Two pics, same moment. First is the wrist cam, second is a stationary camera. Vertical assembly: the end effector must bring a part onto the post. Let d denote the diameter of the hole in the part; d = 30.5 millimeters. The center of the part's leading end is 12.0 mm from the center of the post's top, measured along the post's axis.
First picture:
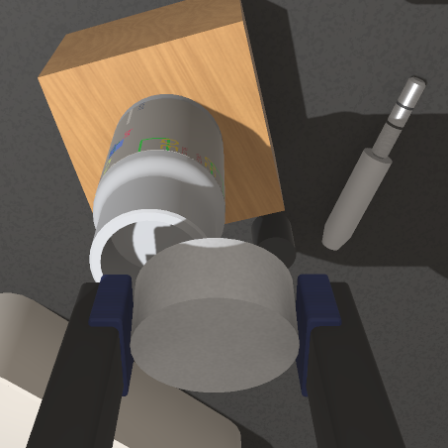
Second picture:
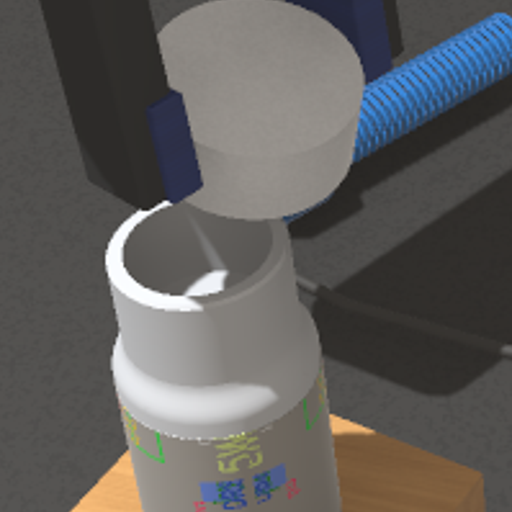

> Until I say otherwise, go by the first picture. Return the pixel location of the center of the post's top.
x=152, y=266
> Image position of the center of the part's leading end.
x=213, y=290
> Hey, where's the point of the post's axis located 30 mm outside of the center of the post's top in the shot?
x=140, y=353
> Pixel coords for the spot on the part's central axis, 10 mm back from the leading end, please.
x=214, y=329
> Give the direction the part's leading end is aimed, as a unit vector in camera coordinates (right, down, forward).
[0.01, -0.77, 0.63]
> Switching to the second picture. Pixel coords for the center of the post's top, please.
x=197, y=245
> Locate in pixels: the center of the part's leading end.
x=248, y=138
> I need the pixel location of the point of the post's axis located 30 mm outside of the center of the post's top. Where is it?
x=170, y=91
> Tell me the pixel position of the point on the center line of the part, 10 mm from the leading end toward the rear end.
x=253, y=95
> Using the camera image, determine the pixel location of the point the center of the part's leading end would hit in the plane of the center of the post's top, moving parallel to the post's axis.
x=257, y=198
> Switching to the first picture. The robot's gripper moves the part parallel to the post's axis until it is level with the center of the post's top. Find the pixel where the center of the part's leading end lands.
x=213, y=259
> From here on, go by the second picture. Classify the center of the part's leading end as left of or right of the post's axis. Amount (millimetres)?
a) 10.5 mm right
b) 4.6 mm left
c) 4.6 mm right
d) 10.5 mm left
a
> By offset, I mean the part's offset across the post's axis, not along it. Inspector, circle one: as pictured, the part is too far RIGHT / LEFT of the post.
Right
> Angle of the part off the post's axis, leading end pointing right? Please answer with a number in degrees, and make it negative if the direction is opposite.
-9.2
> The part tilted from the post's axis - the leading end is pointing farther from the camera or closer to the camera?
Farther
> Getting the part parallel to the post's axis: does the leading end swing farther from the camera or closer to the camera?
Closer
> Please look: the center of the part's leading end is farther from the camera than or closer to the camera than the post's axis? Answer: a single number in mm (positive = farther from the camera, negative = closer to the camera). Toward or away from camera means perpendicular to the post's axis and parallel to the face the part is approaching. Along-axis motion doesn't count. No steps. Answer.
+9.4
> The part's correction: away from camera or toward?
Toward the camera.
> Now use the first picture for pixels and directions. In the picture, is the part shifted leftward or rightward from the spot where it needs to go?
It's shifted rightward.
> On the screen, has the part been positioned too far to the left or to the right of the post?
It has been positioned too far to the right.
